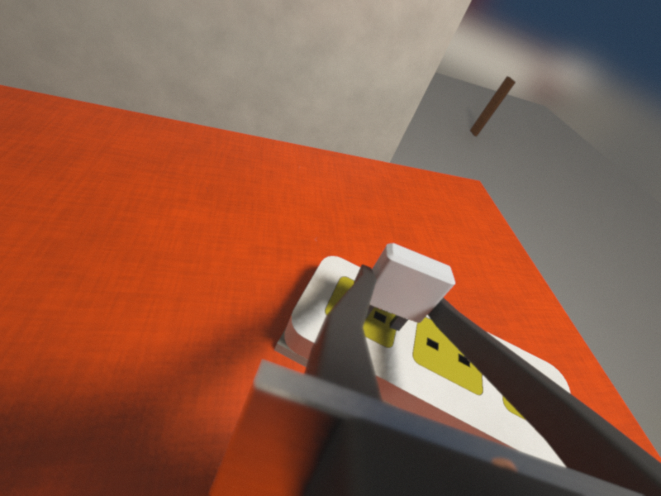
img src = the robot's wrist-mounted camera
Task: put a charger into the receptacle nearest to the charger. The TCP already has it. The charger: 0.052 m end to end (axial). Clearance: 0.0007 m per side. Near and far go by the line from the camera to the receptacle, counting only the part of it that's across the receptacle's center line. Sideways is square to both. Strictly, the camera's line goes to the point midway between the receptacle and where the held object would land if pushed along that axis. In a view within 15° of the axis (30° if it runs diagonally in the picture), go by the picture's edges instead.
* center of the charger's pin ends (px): [377, 321]
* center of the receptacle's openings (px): [364, 309]
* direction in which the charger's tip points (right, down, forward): [-0.35, 0.75, 0.57]
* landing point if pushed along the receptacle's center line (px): [374, 324]
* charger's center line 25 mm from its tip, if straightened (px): [396, 299]
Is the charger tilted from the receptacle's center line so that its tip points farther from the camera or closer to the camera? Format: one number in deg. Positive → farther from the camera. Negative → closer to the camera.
-8.0
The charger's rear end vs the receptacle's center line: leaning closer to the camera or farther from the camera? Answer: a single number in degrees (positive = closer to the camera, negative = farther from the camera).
-8.0
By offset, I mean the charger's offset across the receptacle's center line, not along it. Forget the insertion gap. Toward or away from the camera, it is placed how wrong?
Too much toward the camera
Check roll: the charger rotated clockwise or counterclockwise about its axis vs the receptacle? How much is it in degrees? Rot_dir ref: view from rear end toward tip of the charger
9.2 deg counterclockwise
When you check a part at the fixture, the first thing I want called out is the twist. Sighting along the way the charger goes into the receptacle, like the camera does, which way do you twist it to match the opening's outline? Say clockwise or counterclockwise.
clockwise
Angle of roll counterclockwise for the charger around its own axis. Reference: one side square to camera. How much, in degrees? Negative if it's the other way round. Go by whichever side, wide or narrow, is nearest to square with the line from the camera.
25.5
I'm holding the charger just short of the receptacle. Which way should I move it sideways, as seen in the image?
Left.
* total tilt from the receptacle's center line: 8.3 deg
